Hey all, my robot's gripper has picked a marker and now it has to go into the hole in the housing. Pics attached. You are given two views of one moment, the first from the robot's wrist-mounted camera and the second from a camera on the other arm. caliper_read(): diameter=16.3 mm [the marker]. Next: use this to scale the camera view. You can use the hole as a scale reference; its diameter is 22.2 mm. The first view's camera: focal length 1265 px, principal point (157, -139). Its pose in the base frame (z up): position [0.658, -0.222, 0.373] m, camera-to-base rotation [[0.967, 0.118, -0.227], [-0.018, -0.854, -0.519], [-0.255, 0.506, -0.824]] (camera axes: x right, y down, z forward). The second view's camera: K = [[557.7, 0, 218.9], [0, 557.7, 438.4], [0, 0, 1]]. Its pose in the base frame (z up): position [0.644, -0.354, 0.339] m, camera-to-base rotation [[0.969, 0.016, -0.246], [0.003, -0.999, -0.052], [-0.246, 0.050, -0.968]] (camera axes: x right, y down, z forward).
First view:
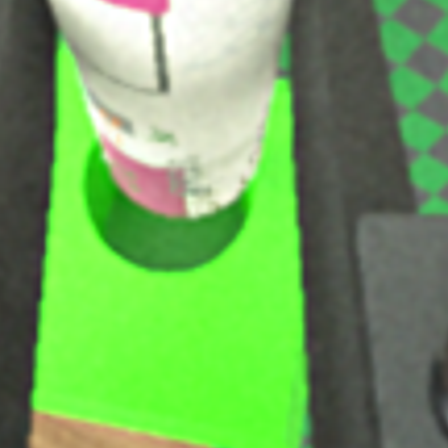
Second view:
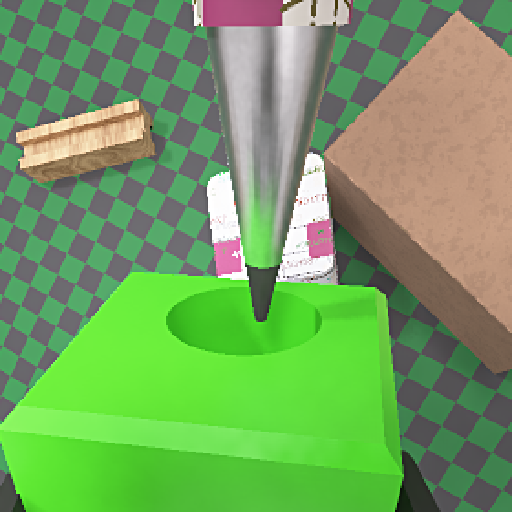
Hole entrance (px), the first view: (168, 183)
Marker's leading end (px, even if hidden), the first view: (187, 191)
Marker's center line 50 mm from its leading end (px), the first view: (180, 94)
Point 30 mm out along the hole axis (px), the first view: (160, 131)
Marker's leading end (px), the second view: (260, 319)
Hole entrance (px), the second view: (243, 317)
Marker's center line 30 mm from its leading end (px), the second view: (270, 64)
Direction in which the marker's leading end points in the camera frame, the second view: [0.01, 0.79, 0.61]
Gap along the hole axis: 0.2 mm
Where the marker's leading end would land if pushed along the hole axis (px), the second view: (260, 320)
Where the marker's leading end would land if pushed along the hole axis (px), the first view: (187, 191)

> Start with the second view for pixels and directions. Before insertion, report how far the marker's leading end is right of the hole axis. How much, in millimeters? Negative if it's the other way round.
2.4

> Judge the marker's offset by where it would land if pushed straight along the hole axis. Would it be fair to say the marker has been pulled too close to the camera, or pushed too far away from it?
pulled

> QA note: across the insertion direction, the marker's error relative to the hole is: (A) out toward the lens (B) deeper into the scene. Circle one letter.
A
